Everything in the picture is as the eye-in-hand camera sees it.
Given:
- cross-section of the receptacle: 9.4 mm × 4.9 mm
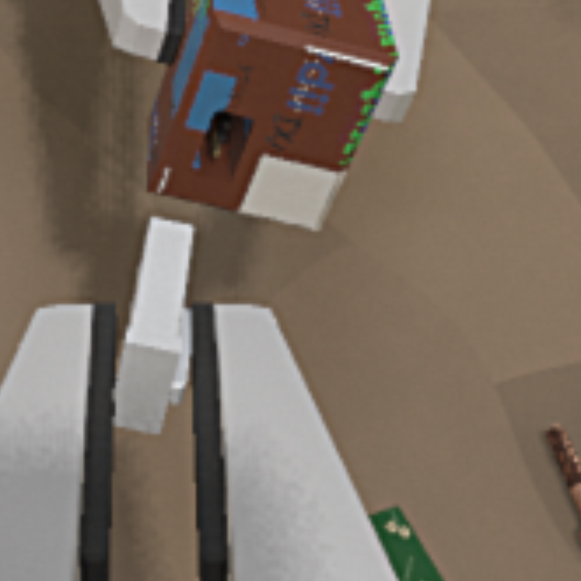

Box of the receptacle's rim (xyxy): [190, 109, 256, 183]
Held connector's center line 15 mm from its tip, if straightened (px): (165, 356)
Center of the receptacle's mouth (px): (222, 147)
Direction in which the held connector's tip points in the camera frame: [0.12, -0.56, 0.82]
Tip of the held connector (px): (164, 253)
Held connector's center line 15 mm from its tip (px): (148, 353)
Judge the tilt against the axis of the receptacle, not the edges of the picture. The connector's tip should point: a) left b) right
a
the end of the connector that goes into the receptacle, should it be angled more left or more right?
left
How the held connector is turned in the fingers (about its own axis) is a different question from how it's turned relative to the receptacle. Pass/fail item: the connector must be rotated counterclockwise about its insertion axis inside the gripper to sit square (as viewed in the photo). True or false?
True
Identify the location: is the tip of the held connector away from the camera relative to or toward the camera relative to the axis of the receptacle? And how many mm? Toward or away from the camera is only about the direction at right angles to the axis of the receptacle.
Toward, 1.4 mm
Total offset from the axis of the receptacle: 6.8 mm
